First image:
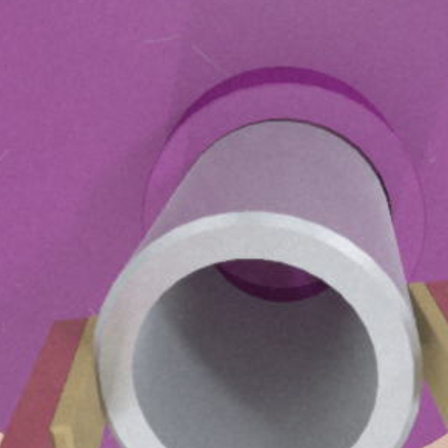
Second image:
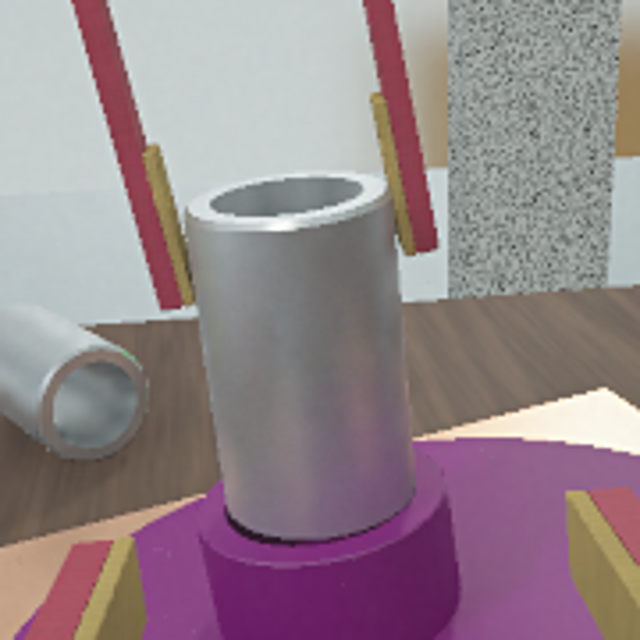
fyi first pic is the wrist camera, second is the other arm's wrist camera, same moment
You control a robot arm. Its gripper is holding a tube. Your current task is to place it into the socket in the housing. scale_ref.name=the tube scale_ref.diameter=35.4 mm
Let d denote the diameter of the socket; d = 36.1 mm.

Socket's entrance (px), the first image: [282, 225]
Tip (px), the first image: [280, 227]
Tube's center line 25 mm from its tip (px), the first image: [271, 278]
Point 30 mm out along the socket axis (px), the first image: [284, 289]
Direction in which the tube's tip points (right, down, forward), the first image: [0.10, -0.22, 0.97]
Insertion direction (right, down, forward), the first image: [0.05, -0.23, 0.97]
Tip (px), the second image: [320, 488]
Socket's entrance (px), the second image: [320, 494]
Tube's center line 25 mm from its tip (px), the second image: [306, 364]
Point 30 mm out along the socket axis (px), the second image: [292, 345]
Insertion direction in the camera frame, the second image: [0.16, 0.92, 0.36]
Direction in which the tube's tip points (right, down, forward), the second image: [0.10, 0.92, 0.37]
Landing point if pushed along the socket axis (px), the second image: [321, 494]
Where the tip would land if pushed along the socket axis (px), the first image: [280, 225]

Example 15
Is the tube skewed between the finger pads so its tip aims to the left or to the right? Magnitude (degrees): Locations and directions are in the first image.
6.6 degrees right

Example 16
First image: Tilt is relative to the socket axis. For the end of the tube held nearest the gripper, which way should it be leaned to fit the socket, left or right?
right

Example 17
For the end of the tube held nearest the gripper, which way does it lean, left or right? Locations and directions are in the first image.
left

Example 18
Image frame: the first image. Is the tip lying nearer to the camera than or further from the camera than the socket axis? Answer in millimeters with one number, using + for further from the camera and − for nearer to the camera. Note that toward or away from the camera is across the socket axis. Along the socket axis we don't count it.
0.0

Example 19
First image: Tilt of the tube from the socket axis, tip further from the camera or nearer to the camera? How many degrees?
0.6 degrees further

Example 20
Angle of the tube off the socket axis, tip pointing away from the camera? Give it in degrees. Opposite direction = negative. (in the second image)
1.0

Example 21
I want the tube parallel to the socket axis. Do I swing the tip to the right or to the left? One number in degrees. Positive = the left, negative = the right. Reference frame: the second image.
-3.3

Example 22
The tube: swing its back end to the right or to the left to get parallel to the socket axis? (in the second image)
Left
